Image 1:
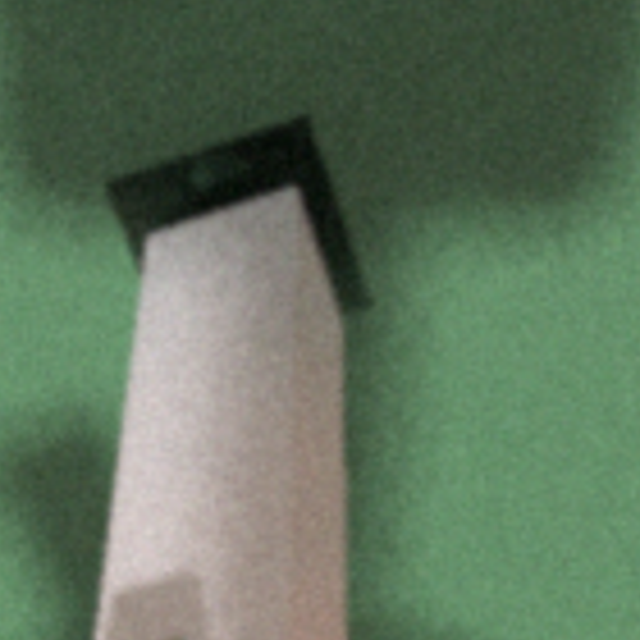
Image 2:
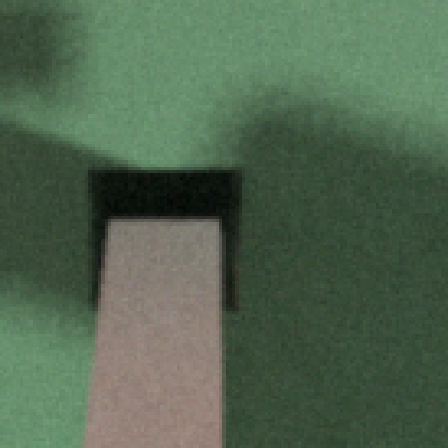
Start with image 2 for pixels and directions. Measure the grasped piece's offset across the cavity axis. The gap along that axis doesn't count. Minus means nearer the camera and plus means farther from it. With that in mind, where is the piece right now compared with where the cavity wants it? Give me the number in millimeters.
+0.9 mm

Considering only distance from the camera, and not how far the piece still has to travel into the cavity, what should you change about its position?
Move it closer to the camera
